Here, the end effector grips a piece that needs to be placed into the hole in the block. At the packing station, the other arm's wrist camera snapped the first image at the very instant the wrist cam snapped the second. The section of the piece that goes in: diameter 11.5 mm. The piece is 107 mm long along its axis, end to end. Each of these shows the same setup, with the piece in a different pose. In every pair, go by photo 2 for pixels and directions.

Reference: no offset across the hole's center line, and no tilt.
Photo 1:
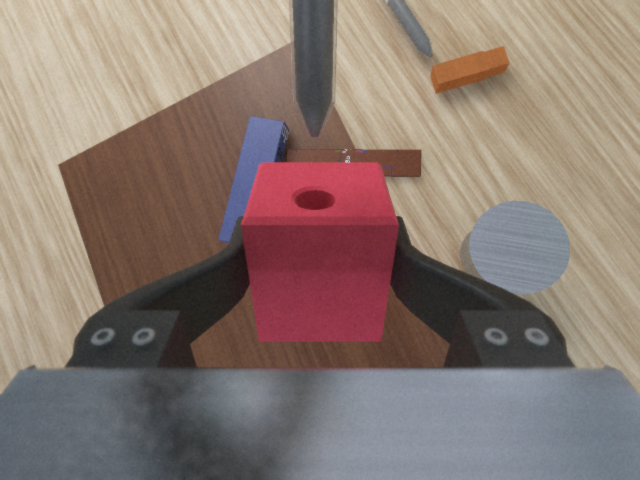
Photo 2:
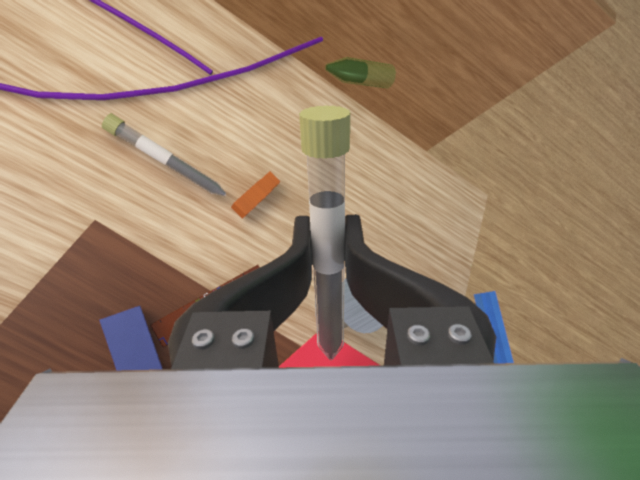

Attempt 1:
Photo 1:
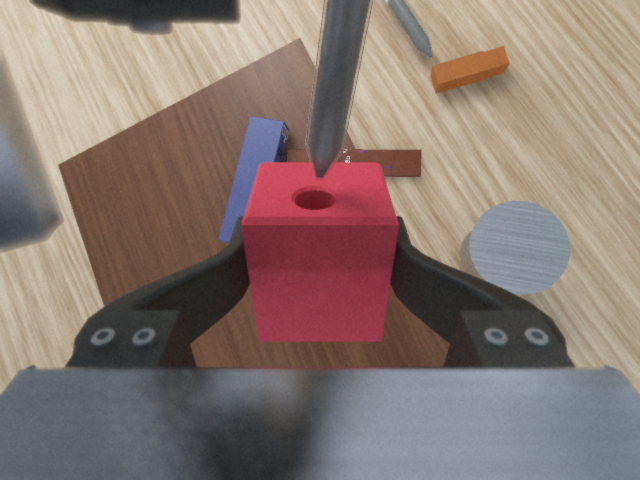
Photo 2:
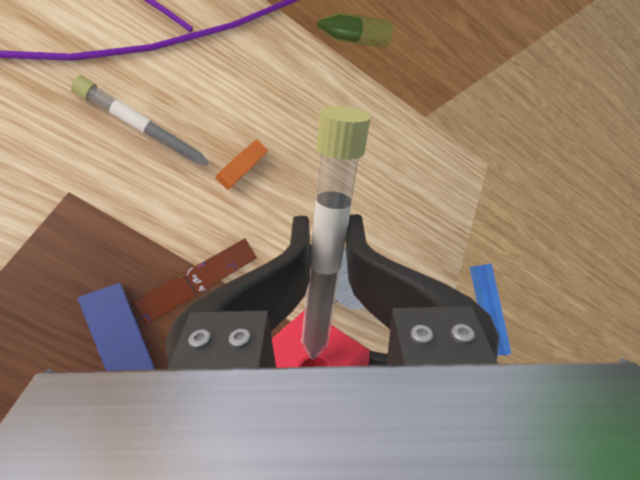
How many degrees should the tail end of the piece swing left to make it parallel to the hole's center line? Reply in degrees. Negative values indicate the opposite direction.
8
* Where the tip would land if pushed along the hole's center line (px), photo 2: [313, 364]

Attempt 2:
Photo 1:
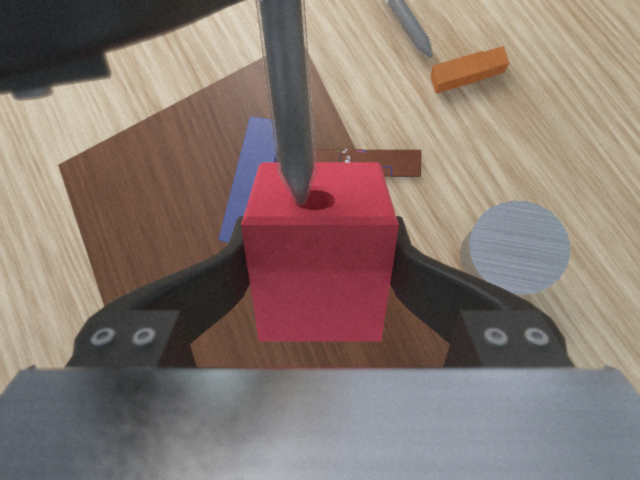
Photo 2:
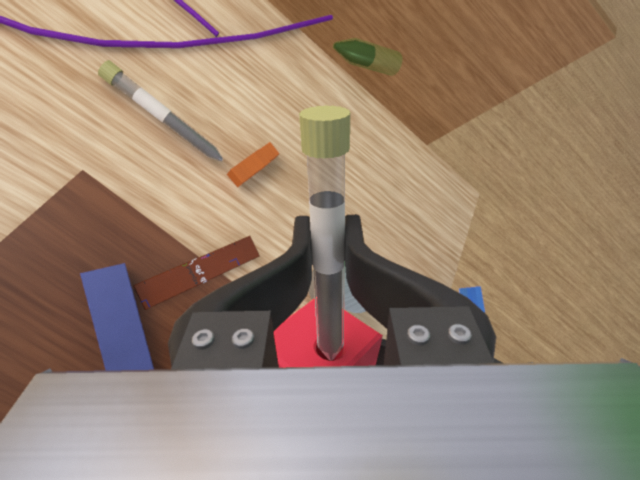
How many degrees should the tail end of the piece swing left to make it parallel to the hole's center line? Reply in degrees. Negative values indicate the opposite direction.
-6
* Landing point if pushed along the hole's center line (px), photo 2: [330, 358]

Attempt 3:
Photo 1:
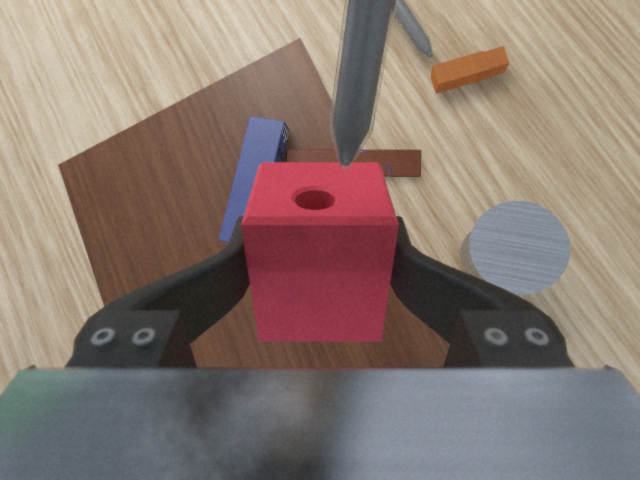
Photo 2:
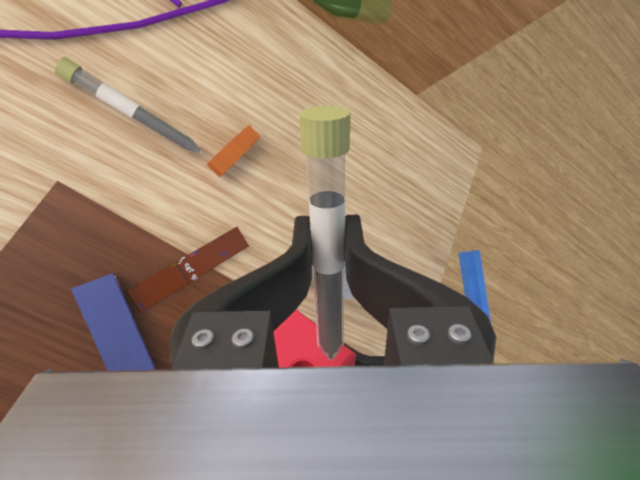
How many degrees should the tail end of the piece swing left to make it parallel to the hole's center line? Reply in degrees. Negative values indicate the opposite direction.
-1
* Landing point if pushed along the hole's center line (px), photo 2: [330, 373]
